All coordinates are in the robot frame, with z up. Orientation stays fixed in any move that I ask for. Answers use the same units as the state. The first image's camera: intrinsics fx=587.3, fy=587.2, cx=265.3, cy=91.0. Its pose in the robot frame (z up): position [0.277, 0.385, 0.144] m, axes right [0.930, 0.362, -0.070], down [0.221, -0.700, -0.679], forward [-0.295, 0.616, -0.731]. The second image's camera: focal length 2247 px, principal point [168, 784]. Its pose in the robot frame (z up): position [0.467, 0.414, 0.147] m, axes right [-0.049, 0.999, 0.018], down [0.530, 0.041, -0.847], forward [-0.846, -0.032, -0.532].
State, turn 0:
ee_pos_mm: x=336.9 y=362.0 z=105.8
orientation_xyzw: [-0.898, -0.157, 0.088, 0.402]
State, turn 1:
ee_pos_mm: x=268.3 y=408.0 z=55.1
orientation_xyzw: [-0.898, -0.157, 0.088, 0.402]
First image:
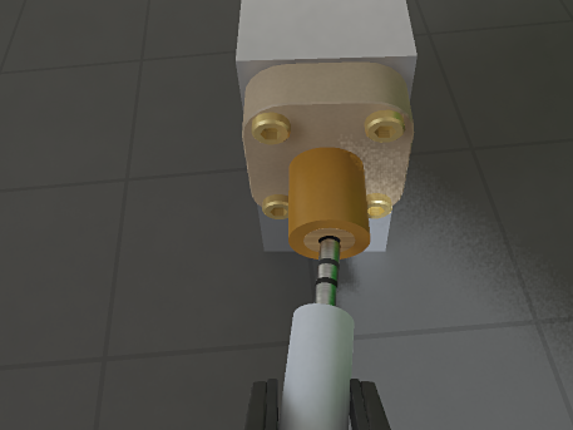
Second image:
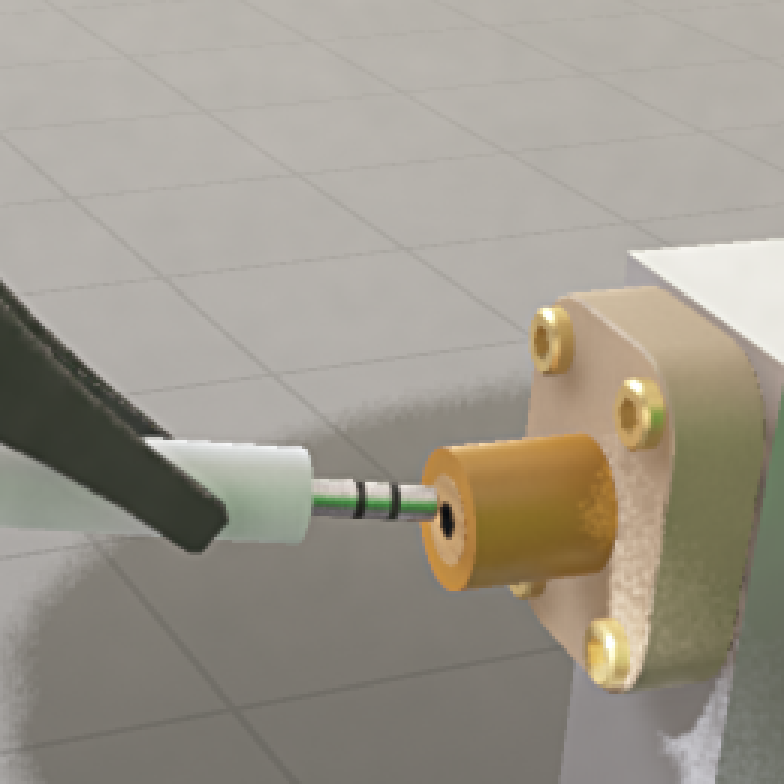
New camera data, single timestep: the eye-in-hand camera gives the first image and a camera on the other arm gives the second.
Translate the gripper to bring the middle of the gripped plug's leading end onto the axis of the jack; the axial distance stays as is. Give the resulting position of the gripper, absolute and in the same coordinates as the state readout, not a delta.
x=268.2 y=407.9 z=53.2
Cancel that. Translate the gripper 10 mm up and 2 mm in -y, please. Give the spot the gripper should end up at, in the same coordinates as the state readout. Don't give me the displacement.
x=268.3 y=406.0 z=65.1
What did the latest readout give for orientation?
[-0.898, -0.157, 0.088, 0.402]
